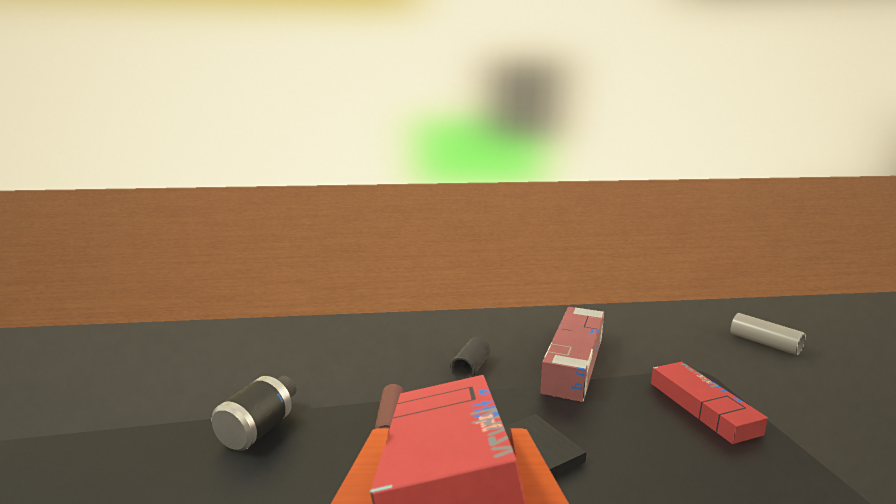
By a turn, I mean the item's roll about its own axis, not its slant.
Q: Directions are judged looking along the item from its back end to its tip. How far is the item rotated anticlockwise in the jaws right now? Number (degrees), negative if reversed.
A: 13

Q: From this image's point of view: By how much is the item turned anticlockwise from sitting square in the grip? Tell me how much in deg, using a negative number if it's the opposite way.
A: 13

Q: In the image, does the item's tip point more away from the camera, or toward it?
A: away
